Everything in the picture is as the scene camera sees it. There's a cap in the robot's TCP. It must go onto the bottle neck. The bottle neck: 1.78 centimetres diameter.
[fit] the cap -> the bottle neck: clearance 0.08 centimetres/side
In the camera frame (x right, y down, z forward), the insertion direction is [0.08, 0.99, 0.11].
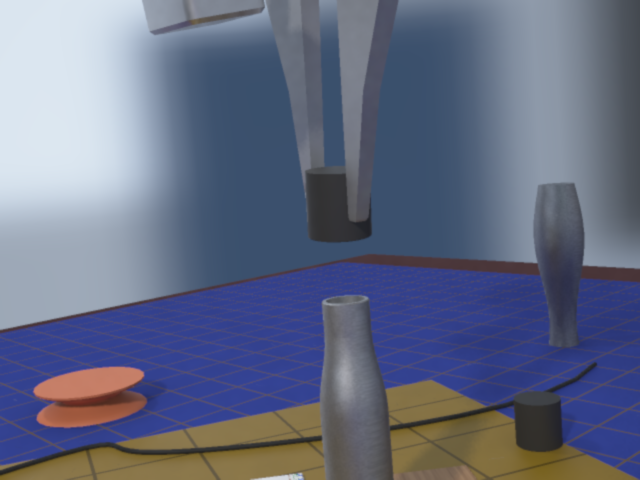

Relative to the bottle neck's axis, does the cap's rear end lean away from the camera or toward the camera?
Toward
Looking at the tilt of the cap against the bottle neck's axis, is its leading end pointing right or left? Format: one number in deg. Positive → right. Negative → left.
-2
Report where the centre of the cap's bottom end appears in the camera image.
[340, 235]
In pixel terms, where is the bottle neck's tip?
[345, 299]
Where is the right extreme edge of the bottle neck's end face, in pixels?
[369, 297]
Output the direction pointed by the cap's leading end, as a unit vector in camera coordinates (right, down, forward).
[0.05, 0.98, 0.21]
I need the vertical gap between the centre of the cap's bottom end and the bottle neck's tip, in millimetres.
24 mm
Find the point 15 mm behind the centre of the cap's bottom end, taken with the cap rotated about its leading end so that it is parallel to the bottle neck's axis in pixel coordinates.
[336, 195]
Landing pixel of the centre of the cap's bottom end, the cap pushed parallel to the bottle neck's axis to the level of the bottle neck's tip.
[345, 299]
